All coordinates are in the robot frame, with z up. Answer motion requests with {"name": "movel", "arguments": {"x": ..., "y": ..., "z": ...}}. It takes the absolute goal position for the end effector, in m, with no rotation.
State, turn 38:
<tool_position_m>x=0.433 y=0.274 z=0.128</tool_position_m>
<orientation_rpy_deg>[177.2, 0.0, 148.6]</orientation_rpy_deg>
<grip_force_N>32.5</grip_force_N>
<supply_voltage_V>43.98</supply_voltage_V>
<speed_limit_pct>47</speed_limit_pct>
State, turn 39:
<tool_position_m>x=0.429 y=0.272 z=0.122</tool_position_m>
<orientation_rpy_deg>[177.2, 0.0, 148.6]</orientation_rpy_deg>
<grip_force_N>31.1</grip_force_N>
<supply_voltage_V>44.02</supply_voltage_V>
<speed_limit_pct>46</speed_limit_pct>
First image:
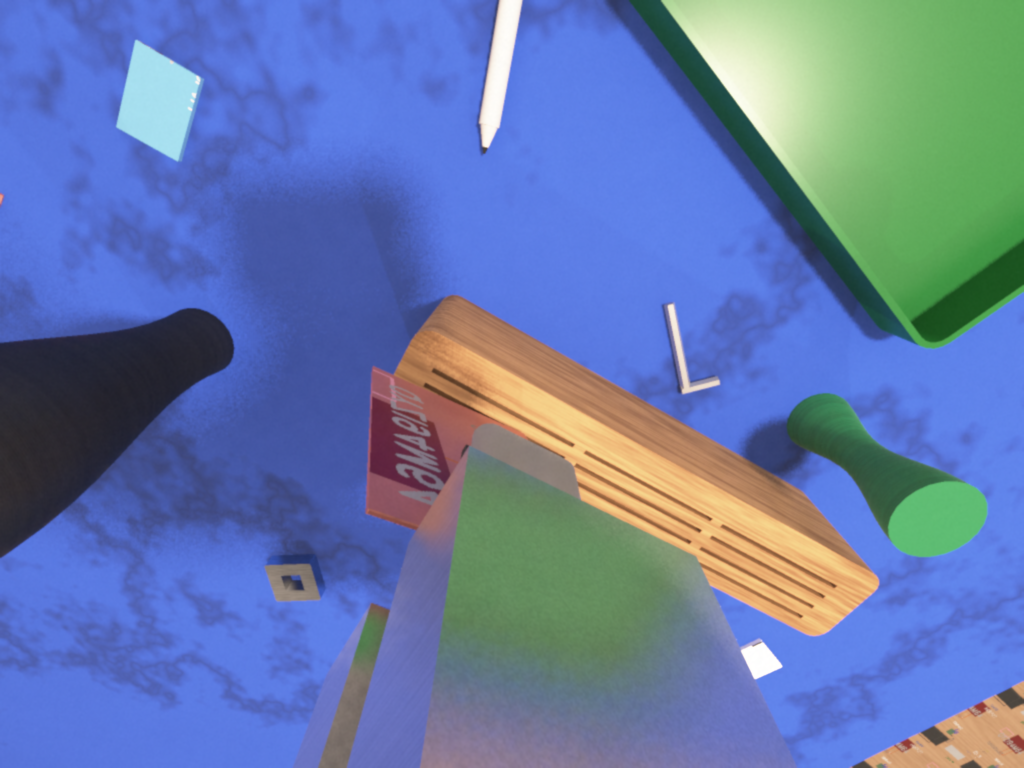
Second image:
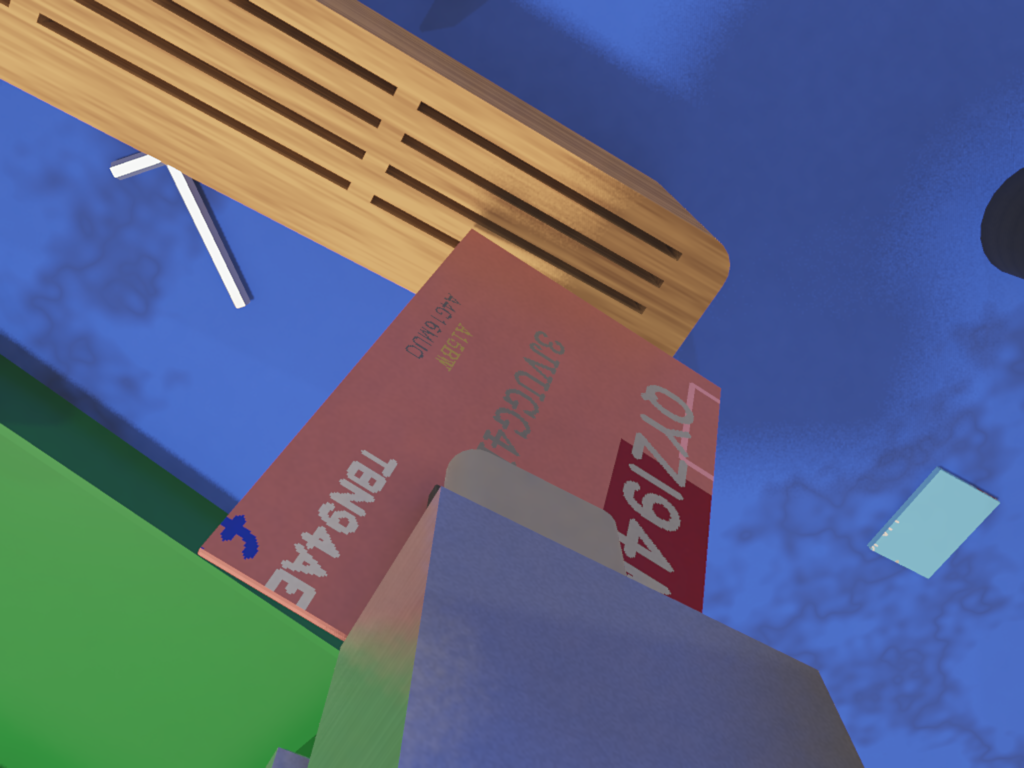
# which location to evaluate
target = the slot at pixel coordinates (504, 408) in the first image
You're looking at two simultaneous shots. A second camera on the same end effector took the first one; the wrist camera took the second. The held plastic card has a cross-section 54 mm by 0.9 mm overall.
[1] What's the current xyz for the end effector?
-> x=0.429 y=0.272 z=0.122
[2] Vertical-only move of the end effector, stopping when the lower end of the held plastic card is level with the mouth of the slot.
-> {"name": "movel", "arguments": {"x": 0.429, "y": 0.272, "z": 0.114}}
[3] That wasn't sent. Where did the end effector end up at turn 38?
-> x=0.433 y=0.274 z=0.128
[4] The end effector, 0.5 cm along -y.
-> {"name": "movel", "arguments": {"x": 0.429, "y": 0.267, "z": 0.122}}
